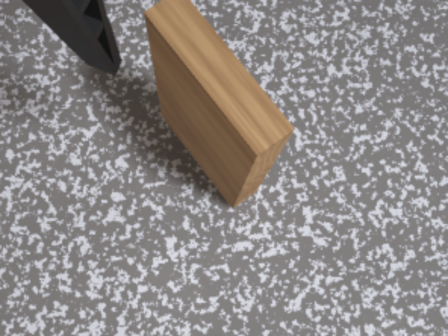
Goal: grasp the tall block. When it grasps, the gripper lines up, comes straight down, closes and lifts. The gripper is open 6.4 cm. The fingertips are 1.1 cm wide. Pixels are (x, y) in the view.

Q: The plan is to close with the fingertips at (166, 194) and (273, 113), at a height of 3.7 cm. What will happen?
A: It's held firmly, and lifts cleanly.
